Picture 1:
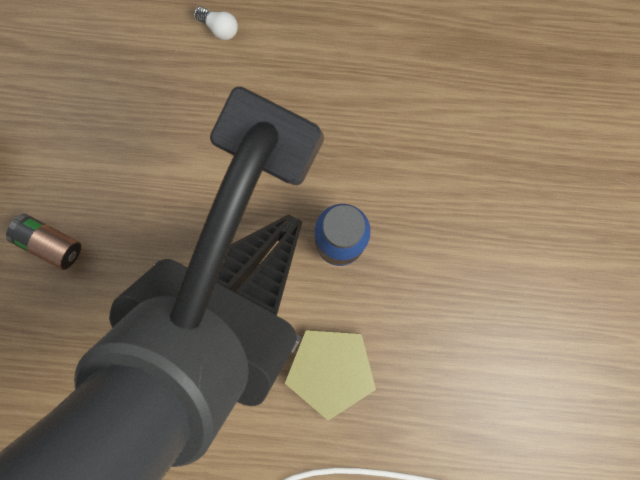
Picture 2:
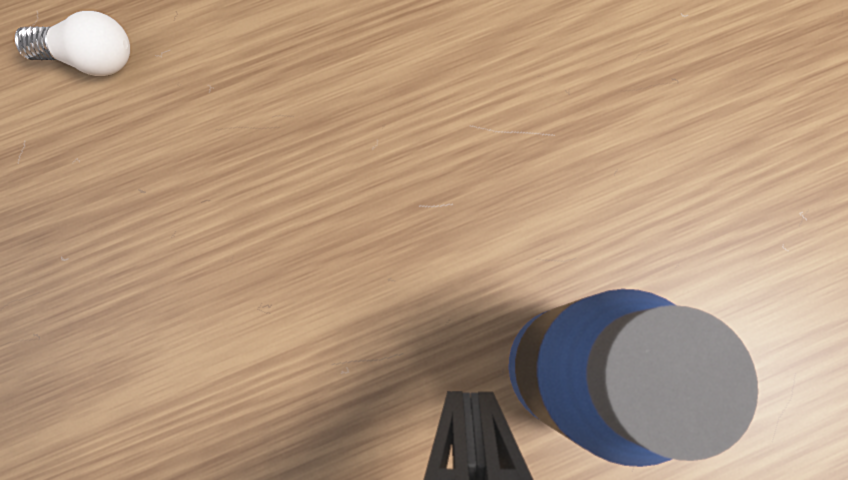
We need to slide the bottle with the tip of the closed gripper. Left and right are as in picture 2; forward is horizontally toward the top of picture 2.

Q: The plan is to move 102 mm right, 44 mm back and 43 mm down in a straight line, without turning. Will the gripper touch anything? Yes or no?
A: Yes
